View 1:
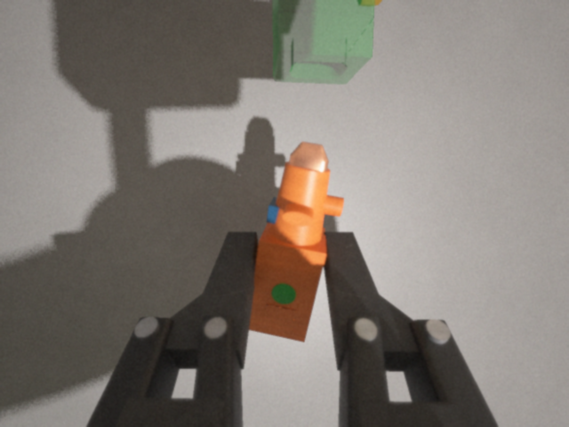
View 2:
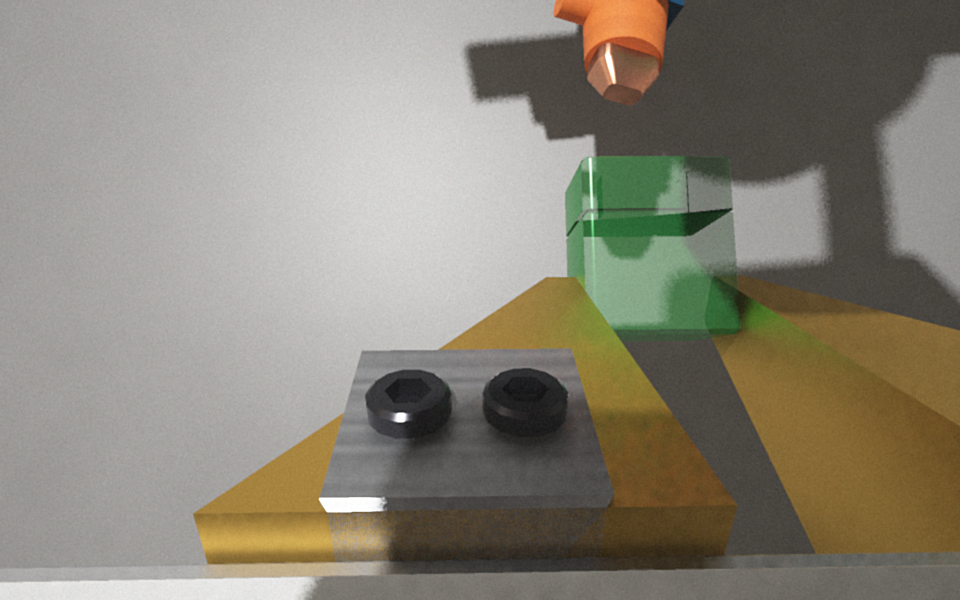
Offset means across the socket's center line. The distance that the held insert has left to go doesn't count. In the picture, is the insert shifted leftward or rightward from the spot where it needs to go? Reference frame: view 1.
It's shifted leftward.
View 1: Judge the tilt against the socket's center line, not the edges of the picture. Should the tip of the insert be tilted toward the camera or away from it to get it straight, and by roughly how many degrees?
Away from the camera, 13°
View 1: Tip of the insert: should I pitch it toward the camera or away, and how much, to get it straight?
Away, 13°
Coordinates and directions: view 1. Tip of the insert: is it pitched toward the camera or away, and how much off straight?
Toward, 13°
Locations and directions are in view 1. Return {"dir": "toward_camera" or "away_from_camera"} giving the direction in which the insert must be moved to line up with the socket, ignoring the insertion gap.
{"dir": "toward_camera"}
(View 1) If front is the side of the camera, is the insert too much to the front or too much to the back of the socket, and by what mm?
Too much to the back, 6.7 mm.
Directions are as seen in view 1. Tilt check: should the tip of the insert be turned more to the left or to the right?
left
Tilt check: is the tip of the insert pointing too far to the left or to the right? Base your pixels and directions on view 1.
right
